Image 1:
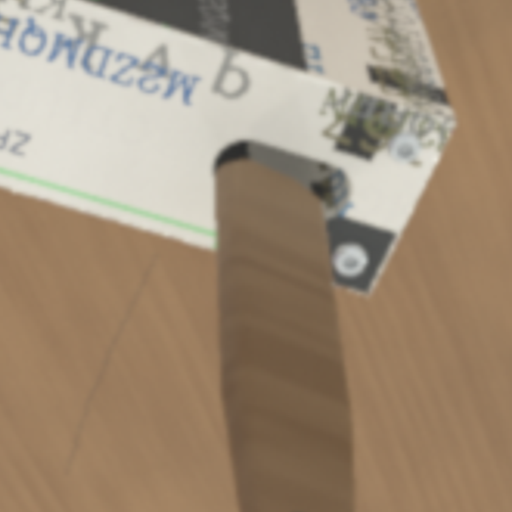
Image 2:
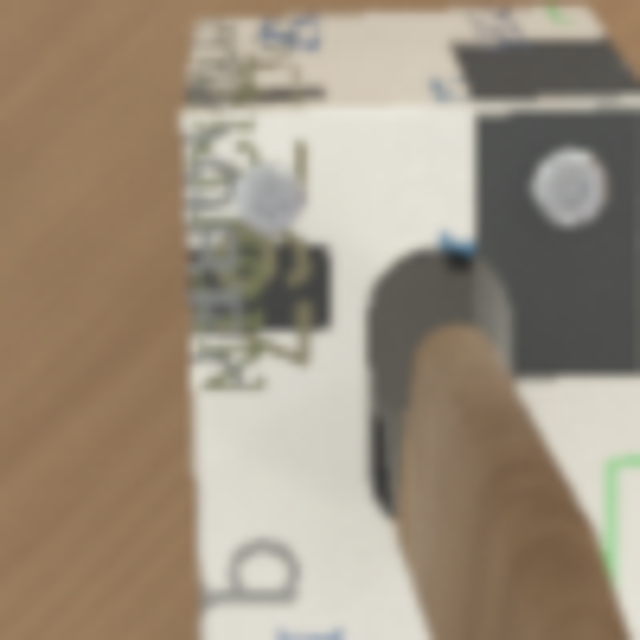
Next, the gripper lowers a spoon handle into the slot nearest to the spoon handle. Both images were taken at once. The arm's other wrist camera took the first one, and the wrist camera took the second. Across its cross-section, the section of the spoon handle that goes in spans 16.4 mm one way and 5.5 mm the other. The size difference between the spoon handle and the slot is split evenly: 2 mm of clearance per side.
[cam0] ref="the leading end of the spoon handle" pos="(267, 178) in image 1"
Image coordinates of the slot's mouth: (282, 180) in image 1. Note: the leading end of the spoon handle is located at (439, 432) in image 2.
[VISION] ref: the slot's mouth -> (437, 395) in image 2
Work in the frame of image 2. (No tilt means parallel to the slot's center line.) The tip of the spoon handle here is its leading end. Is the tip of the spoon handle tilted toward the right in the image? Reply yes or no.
no
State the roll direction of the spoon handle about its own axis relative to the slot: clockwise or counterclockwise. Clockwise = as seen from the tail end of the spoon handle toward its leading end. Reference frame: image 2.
Clockwise
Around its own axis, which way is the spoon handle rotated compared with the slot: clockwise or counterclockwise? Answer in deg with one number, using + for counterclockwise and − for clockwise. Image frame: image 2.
-8
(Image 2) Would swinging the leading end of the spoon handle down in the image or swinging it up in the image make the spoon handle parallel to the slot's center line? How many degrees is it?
Up, 1 degree
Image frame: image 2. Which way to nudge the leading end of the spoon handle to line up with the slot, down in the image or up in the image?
Up
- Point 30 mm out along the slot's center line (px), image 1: (298, 304)
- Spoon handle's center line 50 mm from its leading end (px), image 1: (288, 424)
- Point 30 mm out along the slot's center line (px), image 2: (465, 522)
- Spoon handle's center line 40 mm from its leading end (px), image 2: (515, 608)
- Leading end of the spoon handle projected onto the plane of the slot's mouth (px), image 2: (438, 429)
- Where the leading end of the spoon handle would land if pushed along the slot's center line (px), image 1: (266, 175)
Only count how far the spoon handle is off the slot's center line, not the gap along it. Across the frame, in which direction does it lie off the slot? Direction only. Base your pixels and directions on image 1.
left
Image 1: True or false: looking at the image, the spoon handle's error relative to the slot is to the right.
False
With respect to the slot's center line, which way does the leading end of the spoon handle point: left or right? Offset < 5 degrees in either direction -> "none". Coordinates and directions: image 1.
none
